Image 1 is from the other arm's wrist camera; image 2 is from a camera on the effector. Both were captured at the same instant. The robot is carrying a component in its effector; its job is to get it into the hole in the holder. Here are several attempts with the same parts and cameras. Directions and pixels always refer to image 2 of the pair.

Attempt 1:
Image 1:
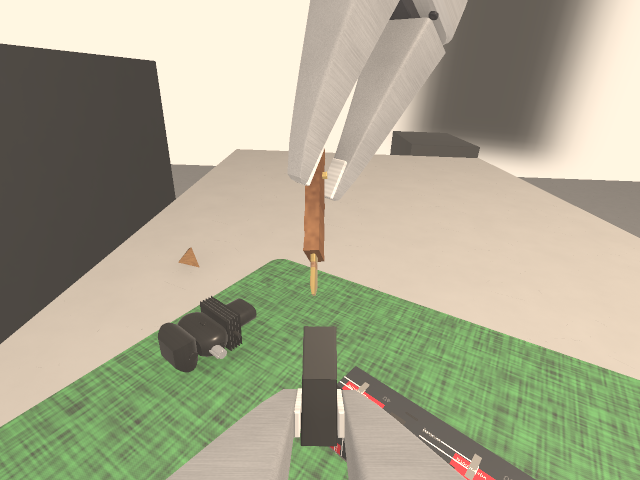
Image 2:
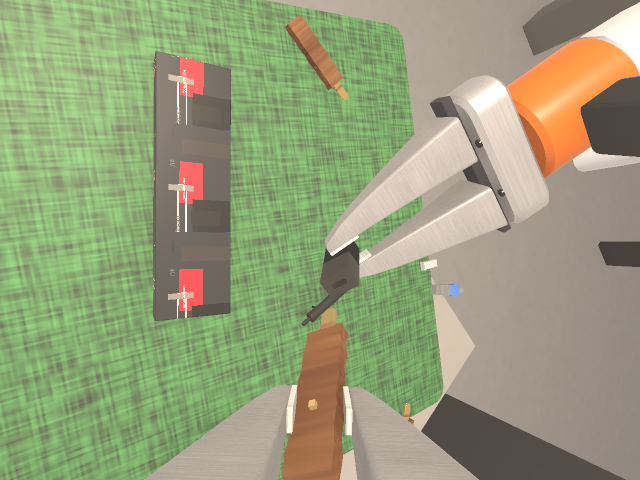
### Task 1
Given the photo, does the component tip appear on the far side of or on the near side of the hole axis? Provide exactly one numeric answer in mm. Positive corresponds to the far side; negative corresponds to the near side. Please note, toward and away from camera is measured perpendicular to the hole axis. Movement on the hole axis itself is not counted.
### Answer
7
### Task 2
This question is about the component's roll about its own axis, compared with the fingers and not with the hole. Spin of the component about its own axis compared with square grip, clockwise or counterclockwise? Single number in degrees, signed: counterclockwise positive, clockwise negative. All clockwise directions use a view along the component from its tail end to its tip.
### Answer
26
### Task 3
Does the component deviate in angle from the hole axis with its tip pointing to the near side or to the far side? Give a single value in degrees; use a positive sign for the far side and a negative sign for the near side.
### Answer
0
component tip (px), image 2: [330, 309]
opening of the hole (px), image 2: [339, 283]
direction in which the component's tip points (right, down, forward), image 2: [0.10, -0.47, 0.88]

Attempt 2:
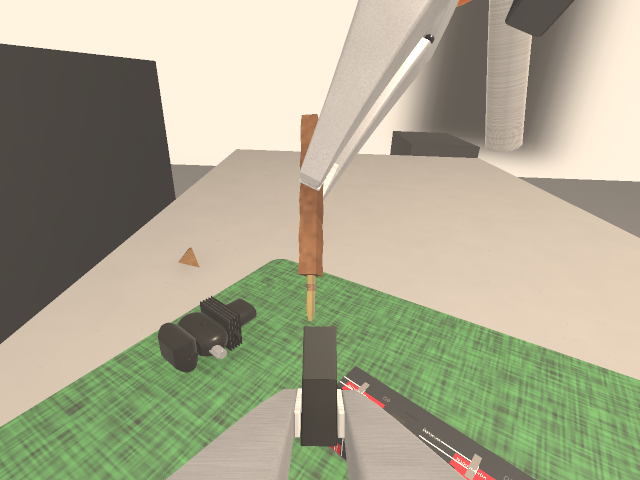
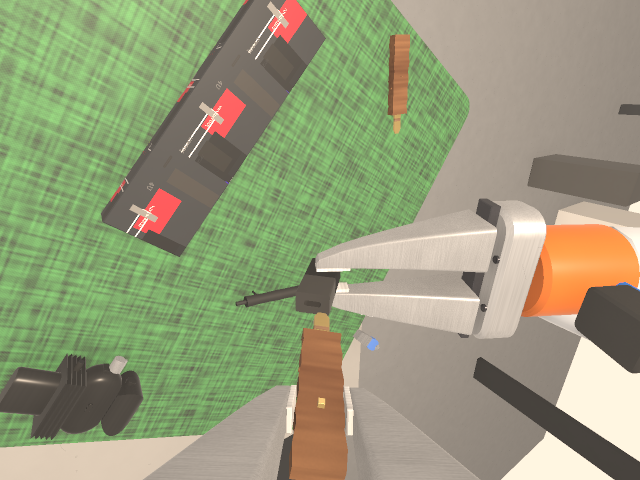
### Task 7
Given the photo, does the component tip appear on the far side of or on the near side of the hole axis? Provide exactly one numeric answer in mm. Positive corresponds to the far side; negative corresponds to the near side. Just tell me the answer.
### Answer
2
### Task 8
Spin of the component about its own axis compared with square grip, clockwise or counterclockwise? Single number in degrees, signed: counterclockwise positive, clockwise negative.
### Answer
-9
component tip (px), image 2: [321, 313]
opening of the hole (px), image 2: [312, 303]
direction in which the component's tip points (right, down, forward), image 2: [0.02, -0.42, 0.91]

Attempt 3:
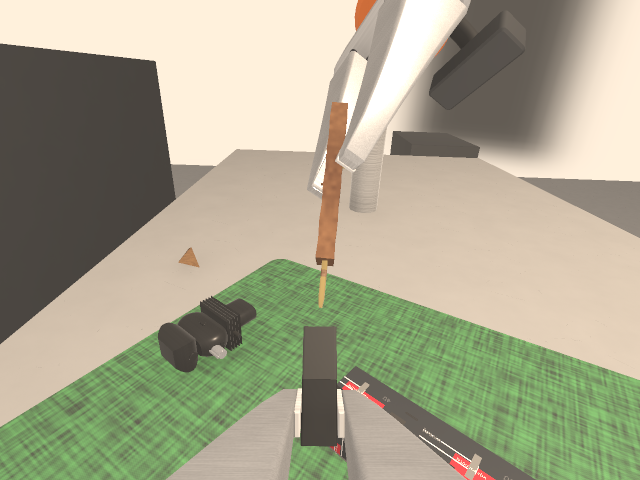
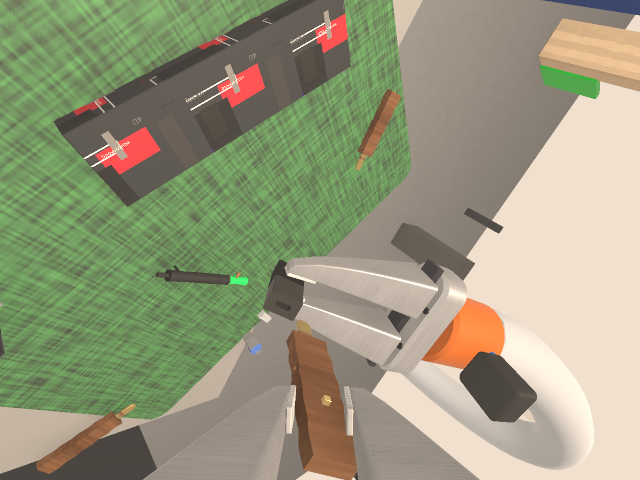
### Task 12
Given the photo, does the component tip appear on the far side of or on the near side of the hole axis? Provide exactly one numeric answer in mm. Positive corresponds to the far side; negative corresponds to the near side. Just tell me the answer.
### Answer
4
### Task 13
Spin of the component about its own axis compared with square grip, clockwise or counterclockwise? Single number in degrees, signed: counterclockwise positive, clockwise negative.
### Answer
-28
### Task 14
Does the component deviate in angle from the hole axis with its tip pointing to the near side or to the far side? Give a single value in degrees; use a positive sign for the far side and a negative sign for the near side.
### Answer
2
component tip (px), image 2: [302, 321]
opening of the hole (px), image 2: [282, 305]
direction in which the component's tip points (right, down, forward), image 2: [-0.16, -0.33, 0.93]
